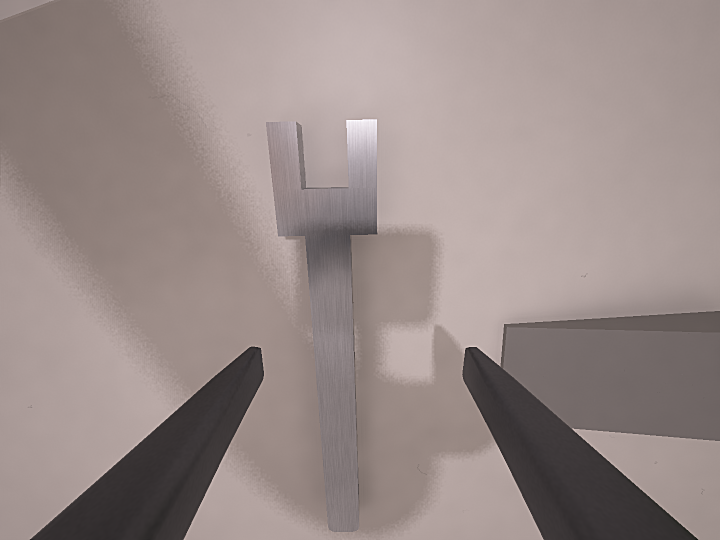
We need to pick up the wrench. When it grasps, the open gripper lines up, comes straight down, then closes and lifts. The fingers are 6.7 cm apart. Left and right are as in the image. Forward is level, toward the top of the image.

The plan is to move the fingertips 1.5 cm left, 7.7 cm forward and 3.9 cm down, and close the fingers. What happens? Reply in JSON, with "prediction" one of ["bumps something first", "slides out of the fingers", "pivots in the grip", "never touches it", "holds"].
{"prediction": "pivots in the grip"}

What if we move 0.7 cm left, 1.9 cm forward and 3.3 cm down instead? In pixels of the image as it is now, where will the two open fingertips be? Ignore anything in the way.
(266, 274) and (427, 273)

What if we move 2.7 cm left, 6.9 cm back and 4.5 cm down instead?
(252, 419) and (374, 420)

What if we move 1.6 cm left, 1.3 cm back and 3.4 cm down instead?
(252, 340) and (400, 340)

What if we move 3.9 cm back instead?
(273, 450) and (452, 451)

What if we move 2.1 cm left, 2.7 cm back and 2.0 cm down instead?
(235, 386) and (393, 386)
